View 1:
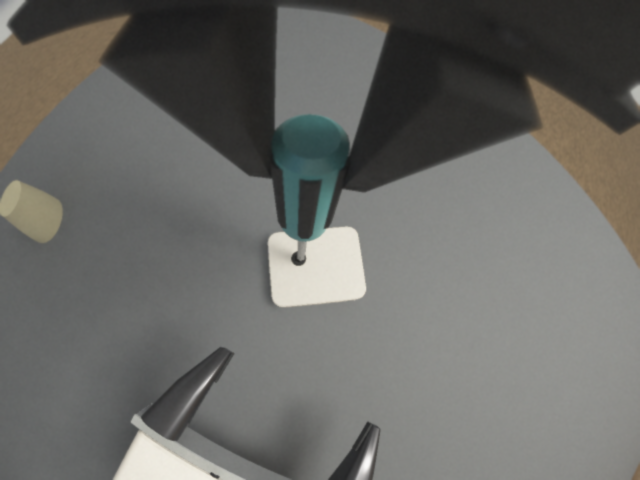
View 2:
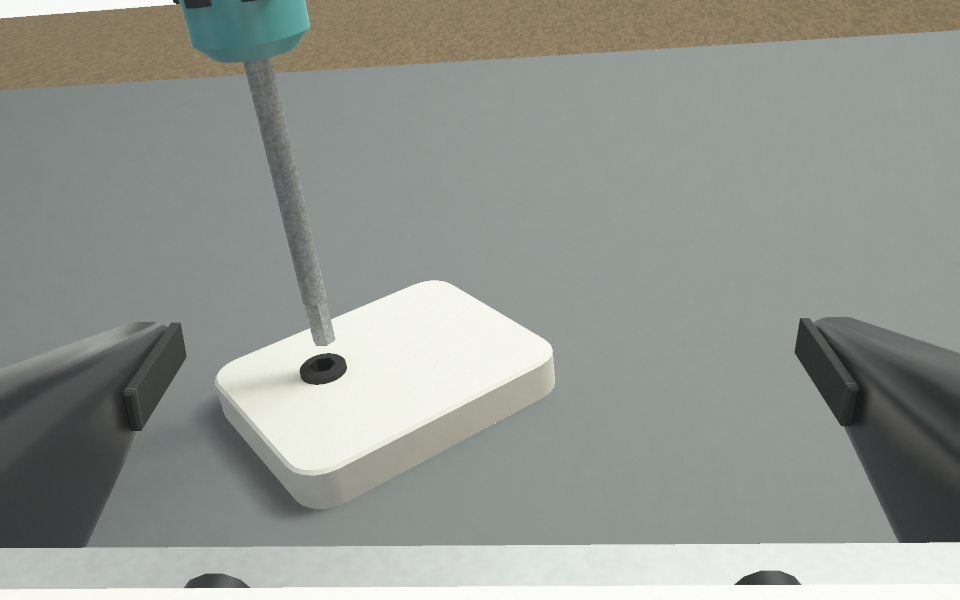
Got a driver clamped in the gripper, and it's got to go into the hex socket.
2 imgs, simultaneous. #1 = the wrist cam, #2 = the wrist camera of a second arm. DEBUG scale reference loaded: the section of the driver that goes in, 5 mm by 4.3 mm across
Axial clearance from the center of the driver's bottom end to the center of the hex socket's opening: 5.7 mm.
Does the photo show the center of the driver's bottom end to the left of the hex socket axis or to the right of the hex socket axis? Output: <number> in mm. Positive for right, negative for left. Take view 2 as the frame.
1.6
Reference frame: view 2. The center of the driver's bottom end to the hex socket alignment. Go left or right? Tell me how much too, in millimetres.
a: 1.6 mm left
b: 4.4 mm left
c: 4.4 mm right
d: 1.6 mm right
a
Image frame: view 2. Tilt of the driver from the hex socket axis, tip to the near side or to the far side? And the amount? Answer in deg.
Near side, 1 degree
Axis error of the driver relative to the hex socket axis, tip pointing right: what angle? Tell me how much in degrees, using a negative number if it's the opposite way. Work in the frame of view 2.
1
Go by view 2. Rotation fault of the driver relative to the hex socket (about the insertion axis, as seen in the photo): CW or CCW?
CW
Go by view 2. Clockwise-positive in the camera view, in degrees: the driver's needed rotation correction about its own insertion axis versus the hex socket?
-13°
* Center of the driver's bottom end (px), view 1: (301, 257)
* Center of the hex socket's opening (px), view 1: (298, 258)
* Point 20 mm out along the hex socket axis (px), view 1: (299, 250)
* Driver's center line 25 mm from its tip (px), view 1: (302, 245)
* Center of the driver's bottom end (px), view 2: (324, 341)
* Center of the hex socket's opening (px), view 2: (322, 364)
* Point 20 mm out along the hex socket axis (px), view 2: (303, 282)
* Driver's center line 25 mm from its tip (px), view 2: (298, 233)
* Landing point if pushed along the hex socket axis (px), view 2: (329, 364)
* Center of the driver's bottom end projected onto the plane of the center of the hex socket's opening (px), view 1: (300, 259)
